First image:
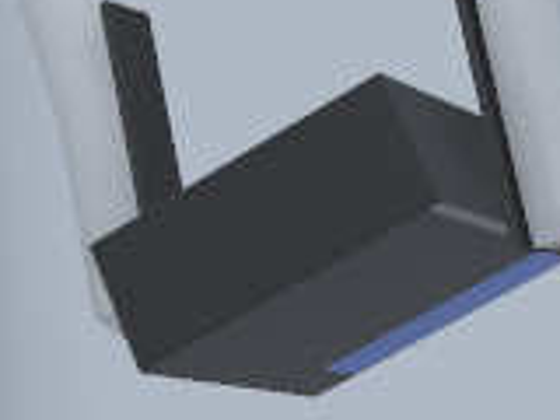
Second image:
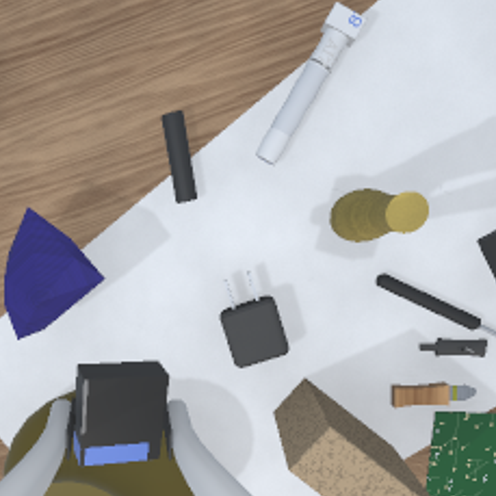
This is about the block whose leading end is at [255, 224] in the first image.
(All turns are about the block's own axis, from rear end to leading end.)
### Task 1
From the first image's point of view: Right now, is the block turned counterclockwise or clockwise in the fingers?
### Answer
Counterclockwise

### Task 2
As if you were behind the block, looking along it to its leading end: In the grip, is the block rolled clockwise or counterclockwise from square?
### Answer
Clockwise

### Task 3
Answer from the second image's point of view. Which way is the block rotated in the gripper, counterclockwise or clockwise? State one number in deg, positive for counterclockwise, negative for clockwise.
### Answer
15
